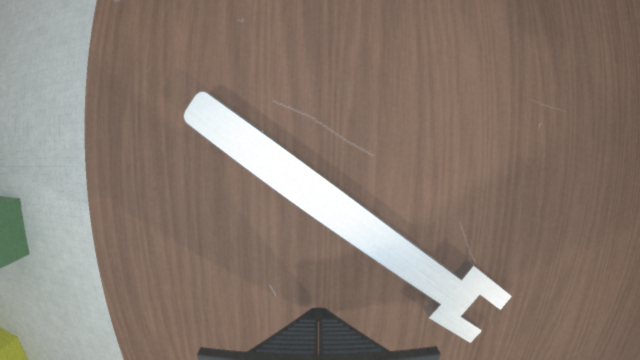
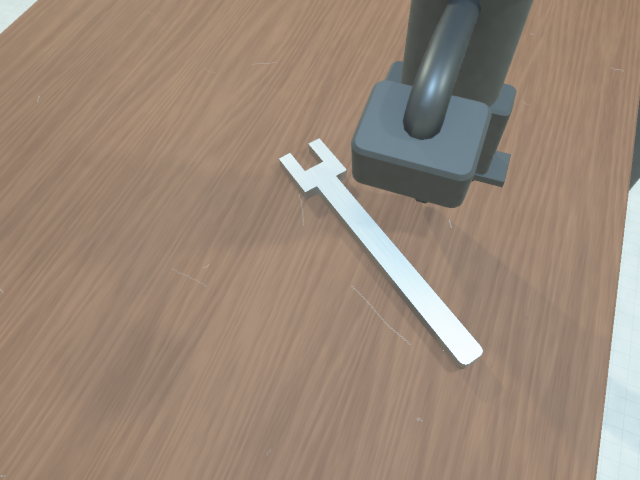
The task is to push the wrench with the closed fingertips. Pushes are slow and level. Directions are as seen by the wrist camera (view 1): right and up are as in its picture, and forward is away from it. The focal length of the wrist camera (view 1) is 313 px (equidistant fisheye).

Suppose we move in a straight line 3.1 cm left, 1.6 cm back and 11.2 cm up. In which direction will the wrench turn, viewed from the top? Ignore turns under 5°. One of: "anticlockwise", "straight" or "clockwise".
clockwise

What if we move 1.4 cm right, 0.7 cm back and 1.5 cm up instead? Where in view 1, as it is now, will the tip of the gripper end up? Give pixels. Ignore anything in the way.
[347, 290]

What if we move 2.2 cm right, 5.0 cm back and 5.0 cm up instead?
[383, 239]
